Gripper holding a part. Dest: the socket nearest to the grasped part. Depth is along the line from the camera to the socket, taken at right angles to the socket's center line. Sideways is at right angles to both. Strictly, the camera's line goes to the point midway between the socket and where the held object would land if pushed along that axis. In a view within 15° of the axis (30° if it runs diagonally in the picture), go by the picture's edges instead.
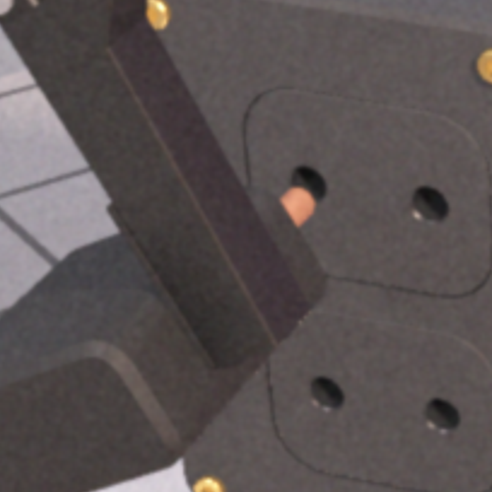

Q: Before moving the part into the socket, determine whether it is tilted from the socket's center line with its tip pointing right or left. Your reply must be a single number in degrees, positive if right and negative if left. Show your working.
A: Tip at (249, 219)
50 mm back along its center line: (65, 407)
If it were straight, that would be at (65, 407)
The difference has a component of 0.0 px right
At about 8.25 px/mm, that's 0.0 / 8.25 = 0.0 mm
Its rear end leans asin(0.0 / 50) = 0° that way
Answer: 0
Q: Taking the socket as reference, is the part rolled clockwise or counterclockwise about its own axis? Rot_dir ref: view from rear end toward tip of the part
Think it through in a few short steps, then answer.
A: Across its tip, its midline runs from (241, 207) to (256, 232)
Matched to the socket, that would run from (247, 206) to (250, 232)
So it's rolled about 29° counterclockwise
Answer: counterclockwise
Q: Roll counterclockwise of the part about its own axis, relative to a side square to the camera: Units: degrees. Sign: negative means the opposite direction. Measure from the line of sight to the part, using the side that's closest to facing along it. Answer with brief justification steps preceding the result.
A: Across its tip, its midline runs from (241, 207) to (256, 232)
Square to the camera, that would run from (237, 209) to (260, 230)
So it's rolled about 20° clockwise
Answer: -20
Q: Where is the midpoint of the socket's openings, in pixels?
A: (367, 195)
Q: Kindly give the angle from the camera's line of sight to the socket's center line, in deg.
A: 38°
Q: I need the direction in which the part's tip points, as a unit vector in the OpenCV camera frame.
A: [0.26, -0.51, 0.82]
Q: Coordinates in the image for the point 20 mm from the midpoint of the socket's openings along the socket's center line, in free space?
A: (307, 261)
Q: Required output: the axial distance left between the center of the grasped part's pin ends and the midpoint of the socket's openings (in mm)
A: 15.5 mm
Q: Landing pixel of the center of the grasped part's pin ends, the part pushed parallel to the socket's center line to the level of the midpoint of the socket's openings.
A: (297, 170)
